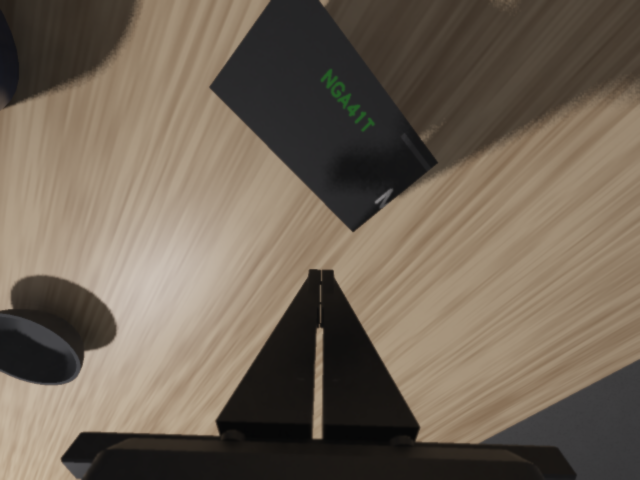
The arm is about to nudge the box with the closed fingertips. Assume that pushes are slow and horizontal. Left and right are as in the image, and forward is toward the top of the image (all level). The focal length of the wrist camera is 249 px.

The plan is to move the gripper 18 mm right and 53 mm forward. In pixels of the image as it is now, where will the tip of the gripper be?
(365, 170)

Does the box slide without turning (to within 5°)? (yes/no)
no

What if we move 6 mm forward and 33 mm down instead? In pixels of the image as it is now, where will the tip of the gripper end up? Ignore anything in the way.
(321, 237)

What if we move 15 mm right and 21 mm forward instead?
(353, 241)

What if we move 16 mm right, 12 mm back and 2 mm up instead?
(352, 299)

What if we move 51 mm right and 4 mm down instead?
(421, 274)

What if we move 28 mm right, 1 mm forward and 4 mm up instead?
(379, 282)
